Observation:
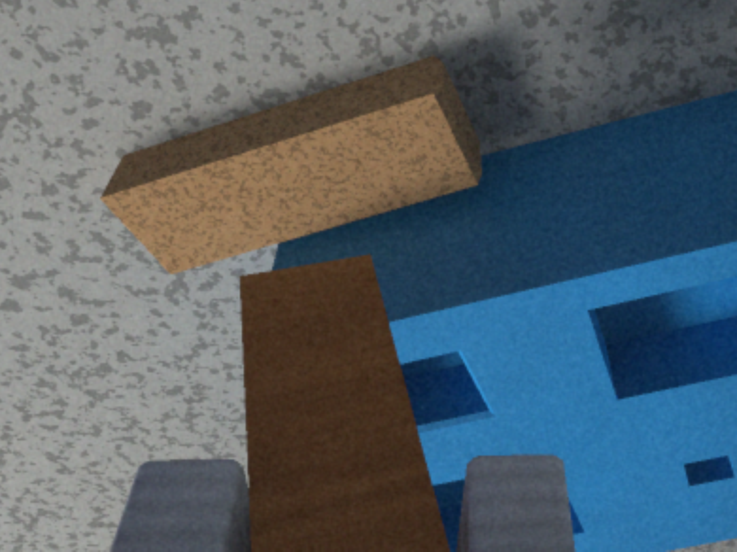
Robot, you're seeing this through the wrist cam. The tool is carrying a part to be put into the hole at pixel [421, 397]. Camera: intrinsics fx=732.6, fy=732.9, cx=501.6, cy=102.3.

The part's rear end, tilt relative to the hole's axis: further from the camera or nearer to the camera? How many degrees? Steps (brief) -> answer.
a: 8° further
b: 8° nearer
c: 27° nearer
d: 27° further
If it were straight, the part would be seen about 52° from end-on
It's seen about 44° from end-on
Its rear end leans 52 - 44 = 8° nearer to the camera, so its tip points further from the camera
Final answer: b
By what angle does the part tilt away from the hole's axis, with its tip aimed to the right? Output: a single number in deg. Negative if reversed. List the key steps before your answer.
Tip at [309, 305]
30 mm back along its center line: [338, 498]
If it were straight, that would be at [269, 525]
The difference has a component of 67.5 px to the right
At about 9.24 px/mm, that's 67.5 / 9.24 = 7.3 mm
Its rear end leans asin(7.3 / 30) = 14° that way, so its tip points to the left
Final answer: -14
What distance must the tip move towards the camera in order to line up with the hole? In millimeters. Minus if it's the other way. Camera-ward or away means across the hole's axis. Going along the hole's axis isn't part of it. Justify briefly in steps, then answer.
Tip at [309, 305], hole at [421, 397]
Gap along the axis ≈ 3.9 mm
Pushed straight in, it lands at [313, 284]
Its miss has a component of 108.0 px nearer to the camera
Scale that way ≈ 3.81 px/mm
Offset = 108.0 / 3.81 = 28.3 mm
Final answer: -28.3
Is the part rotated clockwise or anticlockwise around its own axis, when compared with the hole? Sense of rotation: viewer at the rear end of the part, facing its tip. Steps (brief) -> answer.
Across its tip, its midline runs from [254, 316] to [362, 296]
Matched to the hole, that would run from [259, 329] to [358, 283]
So it's rolled about 21° clockwise
Final answer: Clockwise
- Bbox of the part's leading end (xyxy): [248, 256, 364, 354]
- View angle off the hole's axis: 58°
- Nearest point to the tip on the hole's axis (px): [421, 418]
